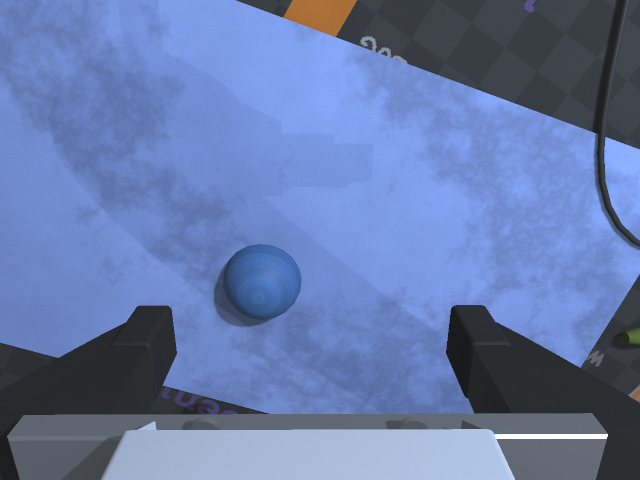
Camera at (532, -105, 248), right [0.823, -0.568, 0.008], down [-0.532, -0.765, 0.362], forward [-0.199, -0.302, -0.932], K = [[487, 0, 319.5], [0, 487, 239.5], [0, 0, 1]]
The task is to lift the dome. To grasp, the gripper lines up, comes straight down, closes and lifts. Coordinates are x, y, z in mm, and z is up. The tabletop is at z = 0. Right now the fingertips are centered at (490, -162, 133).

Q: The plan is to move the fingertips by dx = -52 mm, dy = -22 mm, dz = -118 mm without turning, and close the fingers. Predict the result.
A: It slips out of the fingers as they lift.
